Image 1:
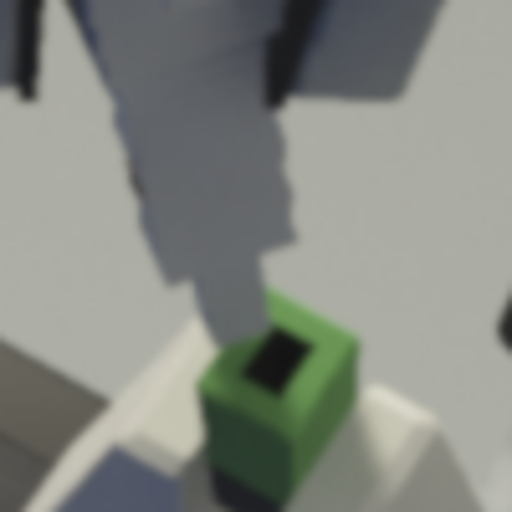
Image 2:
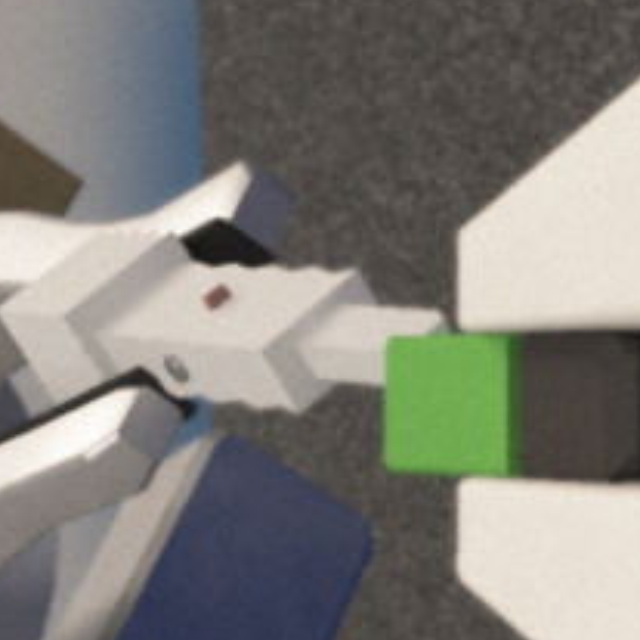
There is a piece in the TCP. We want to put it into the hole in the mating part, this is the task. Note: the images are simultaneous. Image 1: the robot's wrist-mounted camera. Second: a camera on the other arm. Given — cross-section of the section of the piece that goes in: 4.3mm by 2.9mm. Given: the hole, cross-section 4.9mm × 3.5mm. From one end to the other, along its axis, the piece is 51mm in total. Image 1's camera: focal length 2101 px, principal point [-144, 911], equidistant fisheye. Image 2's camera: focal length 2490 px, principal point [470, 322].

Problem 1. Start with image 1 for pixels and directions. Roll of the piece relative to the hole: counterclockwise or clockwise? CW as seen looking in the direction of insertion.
Clockwise
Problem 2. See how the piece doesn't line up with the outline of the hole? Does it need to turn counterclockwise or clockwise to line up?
counterclockwise
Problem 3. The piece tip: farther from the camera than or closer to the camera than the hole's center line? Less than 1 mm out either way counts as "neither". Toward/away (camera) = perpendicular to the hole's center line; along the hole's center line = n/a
Farther
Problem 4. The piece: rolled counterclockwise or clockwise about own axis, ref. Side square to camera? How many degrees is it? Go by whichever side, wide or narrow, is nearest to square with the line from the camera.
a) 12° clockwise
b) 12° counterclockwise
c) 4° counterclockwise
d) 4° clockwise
b
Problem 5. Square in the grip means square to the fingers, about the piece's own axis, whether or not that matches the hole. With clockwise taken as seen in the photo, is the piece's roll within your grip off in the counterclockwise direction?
Yes
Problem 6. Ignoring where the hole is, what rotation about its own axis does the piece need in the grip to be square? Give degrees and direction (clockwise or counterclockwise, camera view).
18° clockwise
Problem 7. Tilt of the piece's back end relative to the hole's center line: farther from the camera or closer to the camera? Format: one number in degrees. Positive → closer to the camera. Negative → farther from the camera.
-3
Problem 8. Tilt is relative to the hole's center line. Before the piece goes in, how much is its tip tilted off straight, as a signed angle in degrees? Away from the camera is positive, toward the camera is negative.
-3°
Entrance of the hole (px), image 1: [277, 360]
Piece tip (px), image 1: [236, 326]
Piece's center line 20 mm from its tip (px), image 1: [207, 170]
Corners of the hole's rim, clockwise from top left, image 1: [274, 322], [316, 345], [280, 399], [237, 375]
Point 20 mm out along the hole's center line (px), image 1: [267, 224]
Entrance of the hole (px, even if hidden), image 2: [449, 403]
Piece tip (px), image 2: [433, 350]
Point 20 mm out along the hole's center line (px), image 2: [291, 401]
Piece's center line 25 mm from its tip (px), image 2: [237, 332]
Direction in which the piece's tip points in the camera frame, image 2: [0.56, 0.04, -0.82]
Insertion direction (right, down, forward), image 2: [0.54, -0.02, -0.84]
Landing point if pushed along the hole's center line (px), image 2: [449, 350]
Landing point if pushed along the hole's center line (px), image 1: [237, 338]
